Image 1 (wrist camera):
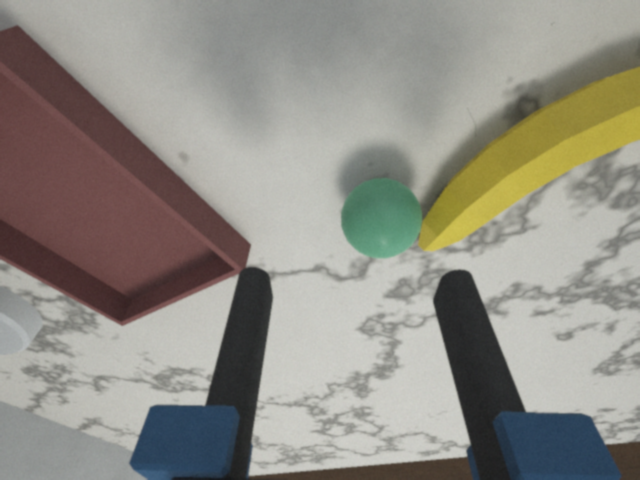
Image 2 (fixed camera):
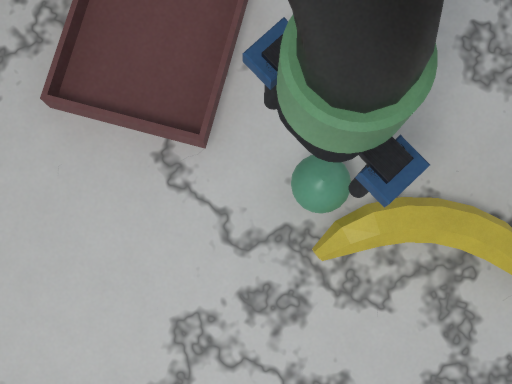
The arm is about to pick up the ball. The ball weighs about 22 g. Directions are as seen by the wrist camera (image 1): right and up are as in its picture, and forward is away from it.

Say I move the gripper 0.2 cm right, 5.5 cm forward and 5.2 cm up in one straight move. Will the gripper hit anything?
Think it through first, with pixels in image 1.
Path of the gripper's tip: [353, 287] to [346, 178]
Height above the table: 7.4 cm to -0.2 cm
After 4.0 cm, a finger hits the ball at [415, 232].
Answer: Yes

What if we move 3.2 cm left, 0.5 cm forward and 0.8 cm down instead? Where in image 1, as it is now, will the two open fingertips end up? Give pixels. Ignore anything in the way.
[193, 305] and [351, 307]

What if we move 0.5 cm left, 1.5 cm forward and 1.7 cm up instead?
[264, 241] and [412, 243]

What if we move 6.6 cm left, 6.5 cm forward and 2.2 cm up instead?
[173, 234] and [282, 234]

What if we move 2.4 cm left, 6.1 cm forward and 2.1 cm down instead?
[244, 310] and [356, 311]

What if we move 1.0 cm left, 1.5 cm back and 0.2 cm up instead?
[237, 288] and [423, 290]

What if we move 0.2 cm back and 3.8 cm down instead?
[271, 387] and [438, 391]

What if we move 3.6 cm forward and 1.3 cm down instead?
[282, 303] and [411, 305]
